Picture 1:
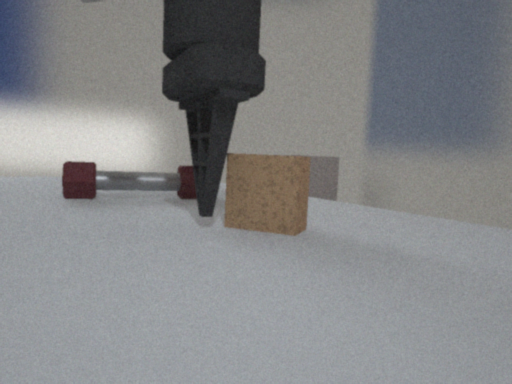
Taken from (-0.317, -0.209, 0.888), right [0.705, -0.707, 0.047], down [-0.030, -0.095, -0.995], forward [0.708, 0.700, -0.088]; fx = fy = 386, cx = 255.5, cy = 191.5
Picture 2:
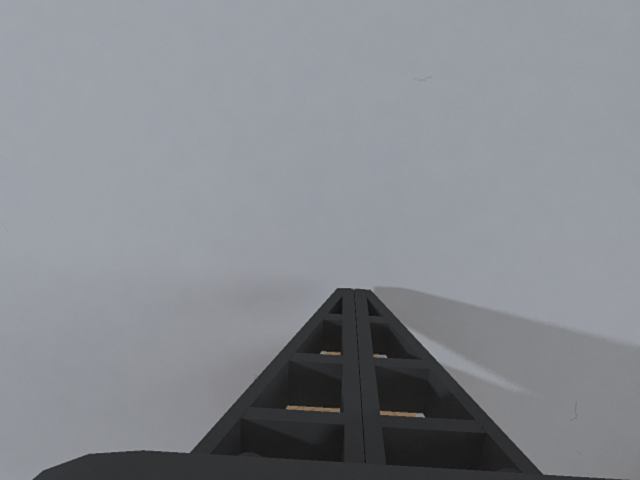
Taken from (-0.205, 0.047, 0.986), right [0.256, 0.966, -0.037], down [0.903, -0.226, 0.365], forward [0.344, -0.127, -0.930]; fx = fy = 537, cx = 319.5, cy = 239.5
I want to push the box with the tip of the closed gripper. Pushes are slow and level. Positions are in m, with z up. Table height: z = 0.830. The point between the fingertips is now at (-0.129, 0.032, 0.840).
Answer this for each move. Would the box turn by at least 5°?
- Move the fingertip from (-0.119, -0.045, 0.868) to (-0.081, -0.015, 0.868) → Yes
